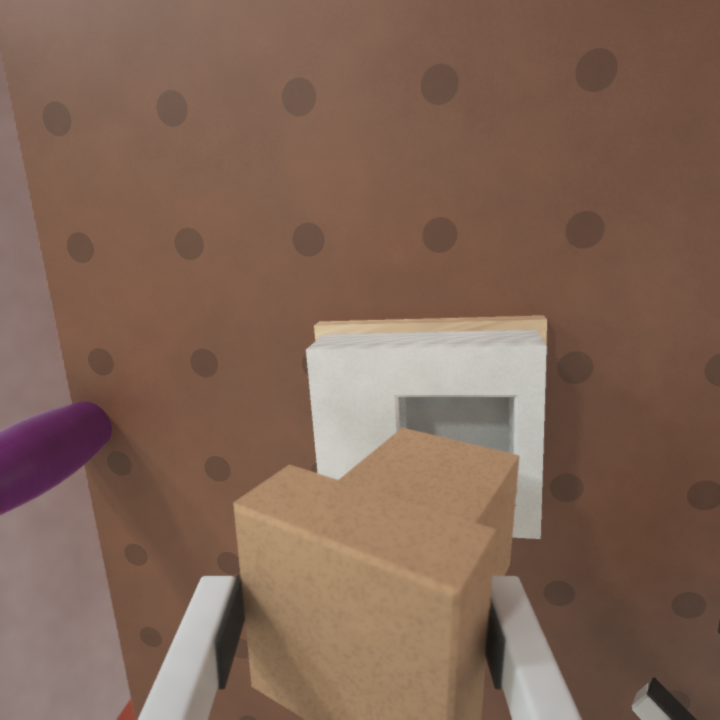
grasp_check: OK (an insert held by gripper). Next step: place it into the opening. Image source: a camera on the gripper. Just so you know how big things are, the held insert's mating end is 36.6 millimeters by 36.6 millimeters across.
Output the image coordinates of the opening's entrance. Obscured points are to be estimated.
(456, 450)

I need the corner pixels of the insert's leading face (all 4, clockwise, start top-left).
(407, 430), (516, 456), (507, 557), (405, 523)

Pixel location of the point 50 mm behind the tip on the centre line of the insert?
(376, 595)

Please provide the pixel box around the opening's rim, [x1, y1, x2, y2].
[397, 397, 515, 503]

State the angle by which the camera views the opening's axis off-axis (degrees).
25 degrees

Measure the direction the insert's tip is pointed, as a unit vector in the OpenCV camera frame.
[0.52, -0.27, 0.81]

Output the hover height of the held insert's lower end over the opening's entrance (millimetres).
16 mm

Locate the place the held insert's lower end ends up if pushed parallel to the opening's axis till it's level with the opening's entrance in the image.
(456, 468)

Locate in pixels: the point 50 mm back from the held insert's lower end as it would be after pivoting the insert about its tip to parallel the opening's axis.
(453, 610)

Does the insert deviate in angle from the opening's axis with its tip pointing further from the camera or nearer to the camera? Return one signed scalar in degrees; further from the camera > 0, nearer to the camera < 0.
-1

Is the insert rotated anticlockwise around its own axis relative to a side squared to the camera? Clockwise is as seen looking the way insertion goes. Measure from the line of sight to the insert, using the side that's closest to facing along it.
yes

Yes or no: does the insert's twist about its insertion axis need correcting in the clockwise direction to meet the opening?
No

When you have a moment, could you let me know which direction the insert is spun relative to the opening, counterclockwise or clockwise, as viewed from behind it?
Clockwise

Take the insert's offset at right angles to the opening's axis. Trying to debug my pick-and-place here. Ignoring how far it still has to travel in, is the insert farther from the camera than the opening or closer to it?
Farther

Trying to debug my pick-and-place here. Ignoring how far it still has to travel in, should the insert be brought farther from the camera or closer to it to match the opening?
Closer

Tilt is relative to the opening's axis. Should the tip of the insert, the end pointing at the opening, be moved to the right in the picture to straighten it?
No

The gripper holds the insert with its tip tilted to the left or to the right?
The tip is tilted to the right.
